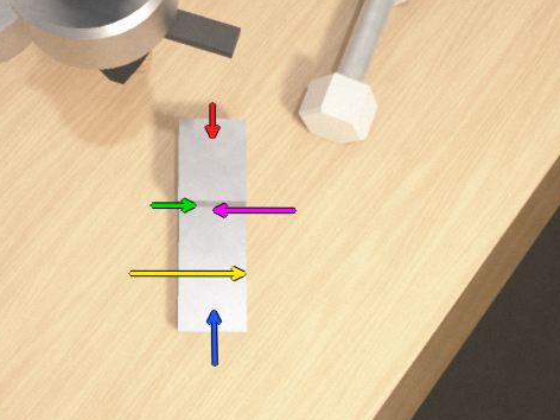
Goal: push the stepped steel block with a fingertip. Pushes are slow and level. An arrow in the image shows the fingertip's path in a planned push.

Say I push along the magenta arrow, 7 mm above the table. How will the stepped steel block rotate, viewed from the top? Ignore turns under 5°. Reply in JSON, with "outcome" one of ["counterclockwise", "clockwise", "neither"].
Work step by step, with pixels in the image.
The push goes from (293, 210) to (215, 210).
In the image, it goes mostly left.
The center of mass is at (212, 208).
The push's line passes through the center of mass.
Pushing left, through the center of mass, slides it with almost no turn.
Answer: {"outcome": "neither"}
